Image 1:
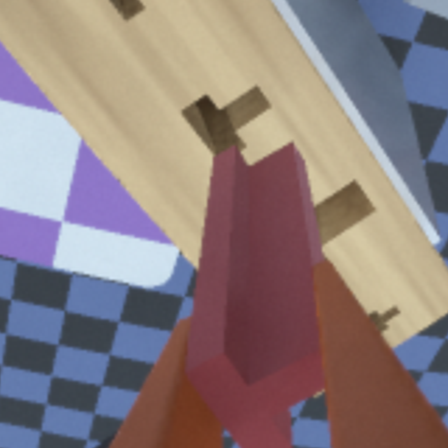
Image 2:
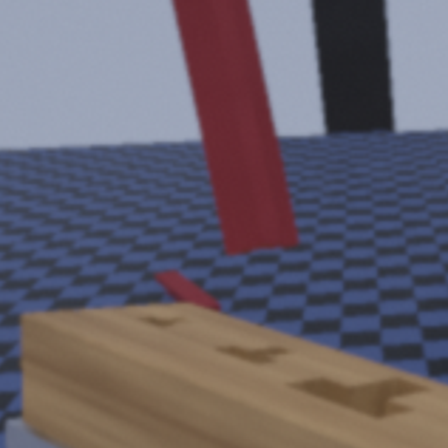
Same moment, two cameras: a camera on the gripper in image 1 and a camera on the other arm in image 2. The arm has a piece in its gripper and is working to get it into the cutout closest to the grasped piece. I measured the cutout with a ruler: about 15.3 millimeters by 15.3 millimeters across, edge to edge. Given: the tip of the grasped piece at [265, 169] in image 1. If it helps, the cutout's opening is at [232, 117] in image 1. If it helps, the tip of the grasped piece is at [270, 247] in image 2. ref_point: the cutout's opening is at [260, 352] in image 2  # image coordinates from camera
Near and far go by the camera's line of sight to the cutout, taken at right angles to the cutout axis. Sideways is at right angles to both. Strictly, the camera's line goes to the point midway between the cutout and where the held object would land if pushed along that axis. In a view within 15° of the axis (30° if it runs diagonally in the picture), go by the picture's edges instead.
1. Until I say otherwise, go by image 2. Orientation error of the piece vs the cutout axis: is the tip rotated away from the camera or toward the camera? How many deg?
Toward, 13°
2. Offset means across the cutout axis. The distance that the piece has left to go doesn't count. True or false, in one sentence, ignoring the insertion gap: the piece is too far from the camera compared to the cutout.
True, it is too far from the camera.
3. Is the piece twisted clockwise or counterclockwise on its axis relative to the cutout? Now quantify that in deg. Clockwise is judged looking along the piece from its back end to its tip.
Clockwise, 2°
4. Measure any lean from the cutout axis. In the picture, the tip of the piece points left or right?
right
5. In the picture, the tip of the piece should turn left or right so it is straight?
left
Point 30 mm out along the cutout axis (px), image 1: [269, 198]
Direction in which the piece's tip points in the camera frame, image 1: [-0.03, -0.17, 0.98]
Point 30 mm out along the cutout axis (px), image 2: [268, 218]
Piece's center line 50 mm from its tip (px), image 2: [220, 15]
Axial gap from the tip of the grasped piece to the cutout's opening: 23.5 mm
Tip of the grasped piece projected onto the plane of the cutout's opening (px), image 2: [263, 351]
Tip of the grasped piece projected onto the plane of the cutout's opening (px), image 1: [237, 108]
